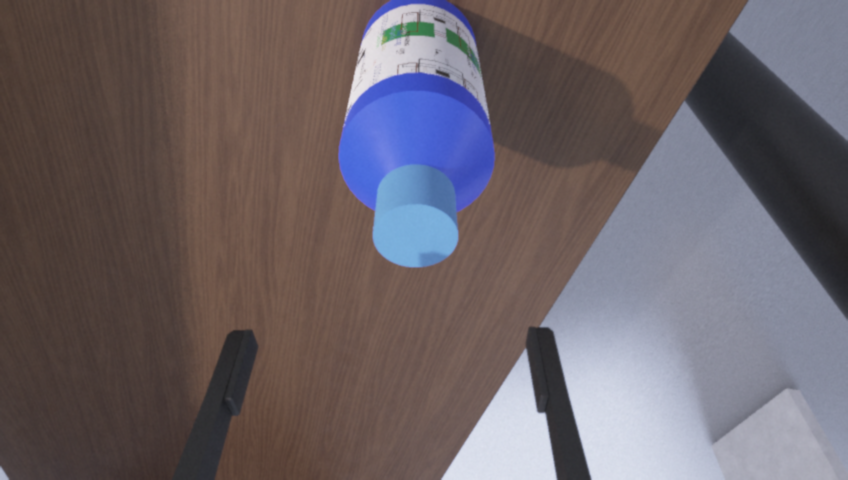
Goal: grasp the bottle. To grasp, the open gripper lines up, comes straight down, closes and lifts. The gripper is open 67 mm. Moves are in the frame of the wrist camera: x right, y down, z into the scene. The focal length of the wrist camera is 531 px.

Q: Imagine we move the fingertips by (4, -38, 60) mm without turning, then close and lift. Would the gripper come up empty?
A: No
